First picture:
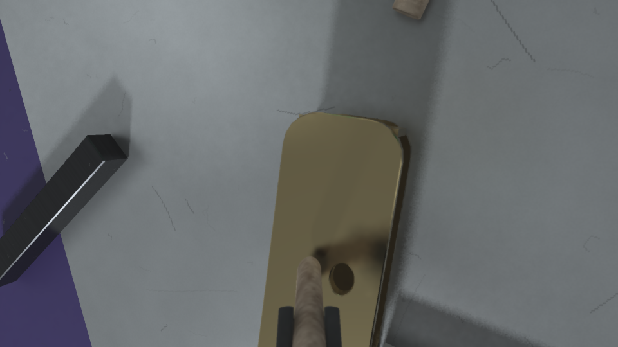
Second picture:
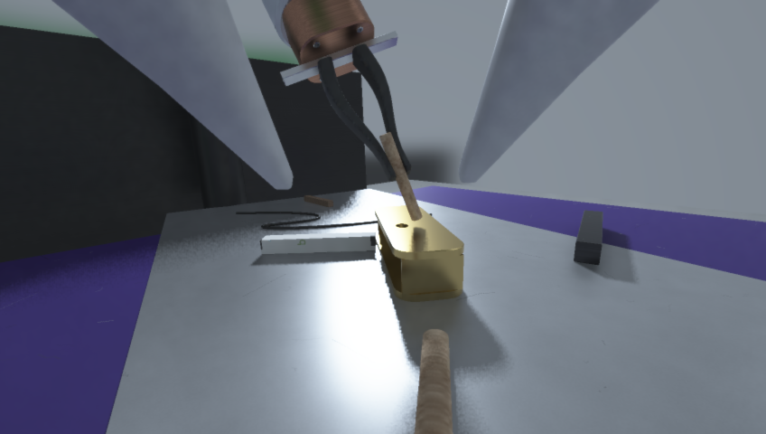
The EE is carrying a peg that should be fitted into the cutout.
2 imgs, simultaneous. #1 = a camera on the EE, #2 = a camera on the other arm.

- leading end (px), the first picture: (309, 271)
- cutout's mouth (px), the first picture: (341, 279)
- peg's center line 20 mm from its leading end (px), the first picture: (309, 296)
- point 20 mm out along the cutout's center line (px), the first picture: (325, 300)
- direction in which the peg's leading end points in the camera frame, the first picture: [0.00, -0.19, 0.98]
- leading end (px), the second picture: (417, 218)
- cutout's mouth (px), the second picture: (401, 225)
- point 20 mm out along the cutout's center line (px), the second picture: (401, 200)
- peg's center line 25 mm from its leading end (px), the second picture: (405, 188)
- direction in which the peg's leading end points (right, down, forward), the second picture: [0.37, 0.89, 0.25]
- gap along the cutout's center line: 5.6 mm
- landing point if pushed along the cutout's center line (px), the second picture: (417, 225)
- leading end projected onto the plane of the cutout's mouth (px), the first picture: (313, 266)

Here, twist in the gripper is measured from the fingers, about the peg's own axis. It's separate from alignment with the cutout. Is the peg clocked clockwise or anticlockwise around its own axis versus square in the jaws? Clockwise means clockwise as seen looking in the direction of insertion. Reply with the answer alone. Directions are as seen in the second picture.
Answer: clockwise

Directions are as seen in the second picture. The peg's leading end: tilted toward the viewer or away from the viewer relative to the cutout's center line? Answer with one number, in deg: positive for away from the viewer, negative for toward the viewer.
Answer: 3

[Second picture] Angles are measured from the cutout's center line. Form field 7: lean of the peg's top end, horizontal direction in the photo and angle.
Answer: Left, 20°

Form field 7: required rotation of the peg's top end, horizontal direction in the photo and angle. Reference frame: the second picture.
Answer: Right, 20°

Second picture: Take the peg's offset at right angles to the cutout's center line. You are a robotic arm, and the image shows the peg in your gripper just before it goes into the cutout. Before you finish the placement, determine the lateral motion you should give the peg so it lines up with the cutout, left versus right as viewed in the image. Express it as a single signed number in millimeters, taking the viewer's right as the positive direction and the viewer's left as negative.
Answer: -11.6 mm

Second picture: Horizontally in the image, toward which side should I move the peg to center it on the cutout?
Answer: The left.
